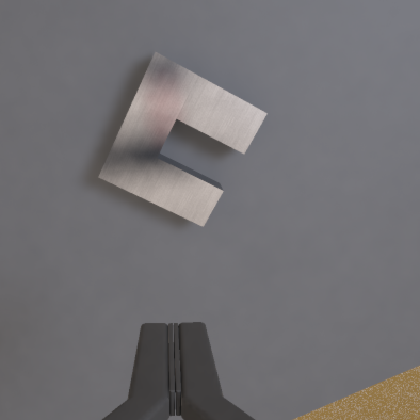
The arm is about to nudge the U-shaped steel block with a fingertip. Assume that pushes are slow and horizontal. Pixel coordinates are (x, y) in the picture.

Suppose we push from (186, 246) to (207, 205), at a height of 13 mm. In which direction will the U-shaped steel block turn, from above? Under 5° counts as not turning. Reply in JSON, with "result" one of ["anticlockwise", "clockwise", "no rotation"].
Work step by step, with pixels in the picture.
In the picture, it goes mostly up.
The center of mass is at (175, 140).
The push's line passes right of the center of mass.
Pushing up, right of the center of mass, turns it counterclockwise.
Answer: {"result": "anticlockwise"}
